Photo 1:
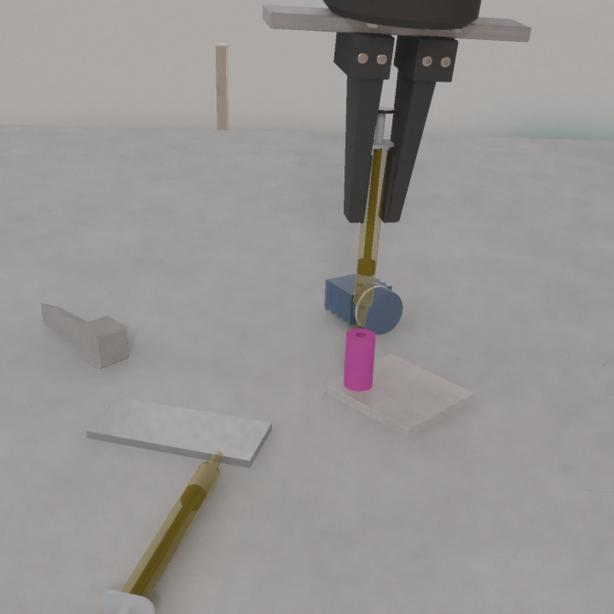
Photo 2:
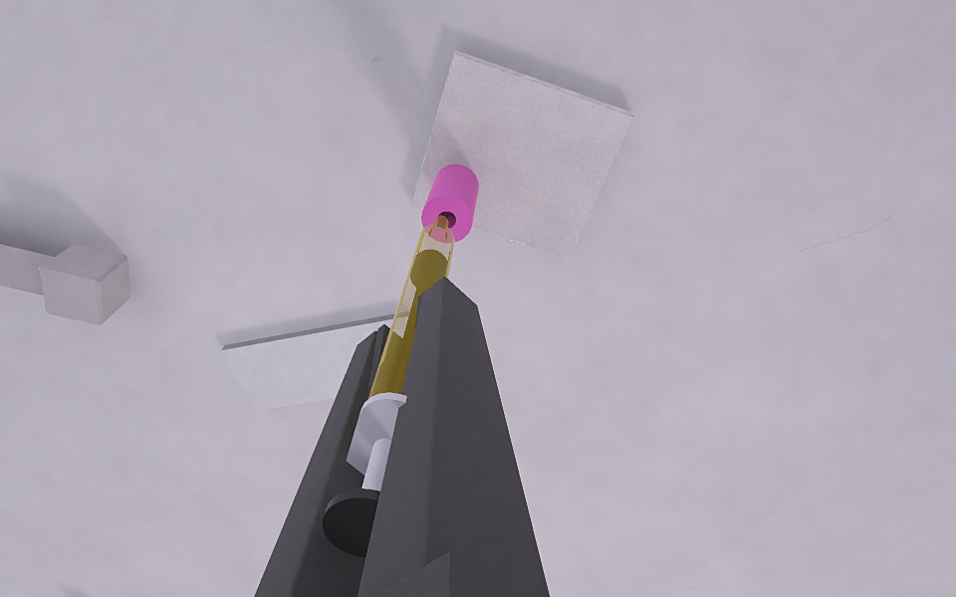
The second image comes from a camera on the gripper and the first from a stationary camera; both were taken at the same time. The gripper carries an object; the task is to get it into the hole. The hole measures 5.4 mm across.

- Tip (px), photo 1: (360, 325)
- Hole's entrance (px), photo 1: (360, 334)
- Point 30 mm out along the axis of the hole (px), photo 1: (364, 278)
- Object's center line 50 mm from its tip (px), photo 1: (370, 228)
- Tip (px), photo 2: (441, 222)
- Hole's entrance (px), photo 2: (446, 219)
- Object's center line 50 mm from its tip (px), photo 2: (419, 312)
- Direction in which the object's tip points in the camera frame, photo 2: [0.04, -0.48, 0.87]
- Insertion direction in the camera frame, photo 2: [0.07, -0.51, 0.86]
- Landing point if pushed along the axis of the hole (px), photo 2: (443, 215)
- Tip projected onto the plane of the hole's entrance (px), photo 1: (360, 333)
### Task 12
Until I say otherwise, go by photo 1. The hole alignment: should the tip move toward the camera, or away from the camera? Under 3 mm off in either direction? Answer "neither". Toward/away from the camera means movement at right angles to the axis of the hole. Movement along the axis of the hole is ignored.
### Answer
neither
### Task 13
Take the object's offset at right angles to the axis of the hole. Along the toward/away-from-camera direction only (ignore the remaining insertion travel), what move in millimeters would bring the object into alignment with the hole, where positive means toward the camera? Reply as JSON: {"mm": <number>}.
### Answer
{"mm": 2}
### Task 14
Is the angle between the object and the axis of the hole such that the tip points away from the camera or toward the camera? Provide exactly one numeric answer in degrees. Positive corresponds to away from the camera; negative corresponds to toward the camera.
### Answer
-0.8
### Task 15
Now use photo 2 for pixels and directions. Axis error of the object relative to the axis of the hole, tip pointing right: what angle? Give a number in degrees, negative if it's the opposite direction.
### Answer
-1.0
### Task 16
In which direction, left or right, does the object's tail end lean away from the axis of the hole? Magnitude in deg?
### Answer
Right, 1.0°
